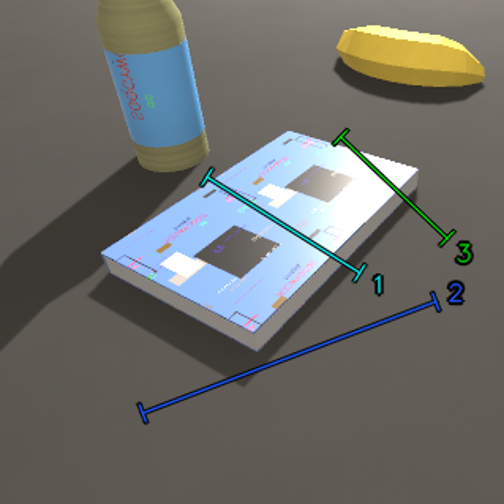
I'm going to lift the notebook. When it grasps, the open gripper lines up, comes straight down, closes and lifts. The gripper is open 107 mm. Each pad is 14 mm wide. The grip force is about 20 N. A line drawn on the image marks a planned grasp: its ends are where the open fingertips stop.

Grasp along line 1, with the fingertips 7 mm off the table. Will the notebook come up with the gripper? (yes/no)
yes
